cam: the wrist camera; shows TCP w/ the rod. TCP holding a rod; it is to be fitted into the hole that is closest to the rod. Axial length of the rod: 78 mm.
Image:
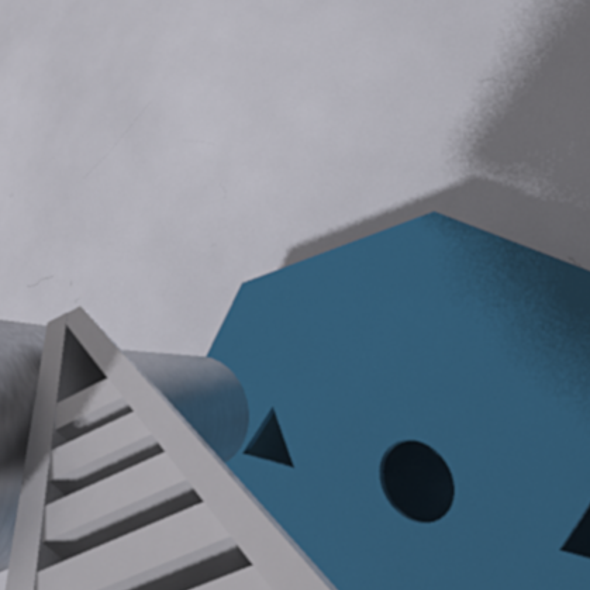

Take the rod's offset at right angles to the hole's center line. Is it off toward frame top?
Yes
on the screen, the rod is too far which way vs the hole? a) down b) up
b
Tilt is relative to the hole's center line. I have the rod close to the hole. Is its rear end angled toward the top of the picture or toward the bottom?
Bottom
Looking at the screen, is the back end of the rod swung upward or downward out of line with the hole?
downward
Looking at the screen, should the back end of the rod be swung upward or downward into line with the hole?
upward
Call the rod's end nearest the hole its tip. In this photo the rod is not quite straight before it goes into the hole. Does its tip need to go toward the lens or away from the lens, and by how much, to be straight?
Toward the lens, 14°
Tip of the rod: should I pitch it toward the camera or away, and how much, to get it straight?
Toward, 14°
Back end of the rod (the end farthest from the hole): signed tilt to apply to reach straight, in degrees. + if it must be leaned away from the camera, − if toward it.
14°
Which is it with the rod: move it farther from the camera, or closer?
Move it closer to the camera, 5.3 mm.
